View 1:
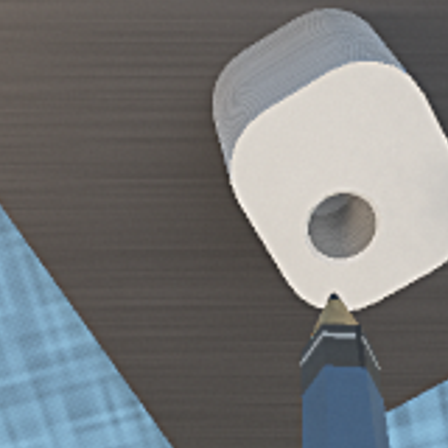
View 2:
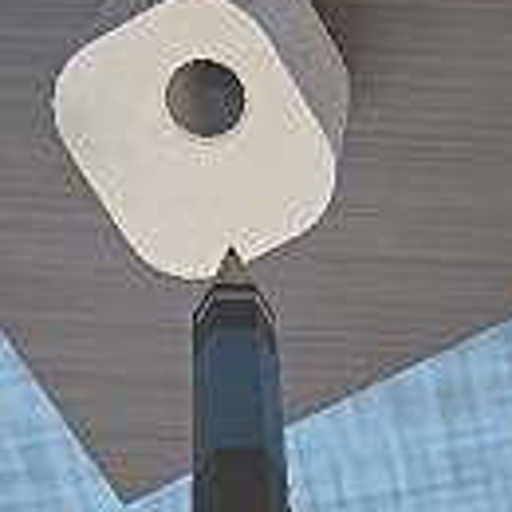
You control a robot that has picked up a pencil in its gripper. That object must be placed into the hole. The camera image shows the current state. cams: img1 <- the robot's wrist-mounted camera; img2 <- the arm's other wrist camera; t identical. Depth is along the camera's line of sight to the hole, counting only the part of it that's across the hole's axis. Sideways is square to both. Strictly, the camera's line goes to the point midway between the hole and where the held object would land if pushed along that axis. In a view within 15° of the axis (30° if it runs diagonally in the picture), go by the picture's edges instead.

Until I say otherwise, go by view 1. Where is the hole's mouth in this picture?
(343, 228)
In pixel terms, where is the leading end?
(333, 295)
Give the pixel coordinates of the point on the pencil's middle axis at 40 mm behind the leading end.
(346, 444)
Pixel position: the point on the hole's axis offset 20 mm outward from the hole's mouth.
(365, 277)
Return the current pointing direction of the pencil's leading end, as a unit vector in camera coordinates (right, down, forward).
[0.06, -0.48, 0.88]
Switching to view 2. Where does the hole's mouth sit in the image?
(204, 100)
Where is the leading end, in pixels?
(231, 250)
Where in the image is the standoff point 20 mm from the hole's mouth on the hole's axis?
(185, 151)
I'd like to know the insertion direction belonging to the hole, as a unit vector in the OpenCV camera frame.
[0.07, -0.50, 0.86]
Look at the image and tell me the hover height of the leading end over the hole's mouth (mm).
38.3 mm
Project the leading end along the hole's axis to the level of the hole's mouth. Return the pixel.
(261, 140)
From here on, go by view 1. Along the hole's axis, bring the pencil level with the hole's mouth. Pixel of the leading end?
(295, 196)
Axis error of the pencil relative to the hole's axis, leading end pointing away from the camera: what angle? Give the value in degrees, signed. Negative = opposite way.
3.5
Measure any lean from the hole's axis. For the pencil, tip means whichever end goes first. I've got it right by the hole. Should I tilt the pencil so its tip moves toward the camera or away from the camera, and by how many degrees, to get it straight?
Tip toward the camera, 3.5°
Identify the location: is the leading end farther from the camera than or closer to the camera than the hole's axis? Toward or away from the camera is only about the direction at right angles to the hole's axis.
closer
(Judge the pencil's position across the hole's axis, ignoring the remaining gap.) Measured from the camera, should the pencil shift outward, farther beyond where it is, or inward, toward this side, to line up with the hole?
Outward
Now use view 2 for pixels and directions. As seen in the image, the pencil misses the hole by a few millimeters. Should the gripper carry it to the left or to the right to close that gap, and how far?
To the left, 8.9 mm
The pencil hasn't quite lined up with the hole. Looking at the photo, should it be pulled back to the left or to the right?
It should be pulled back to the left.
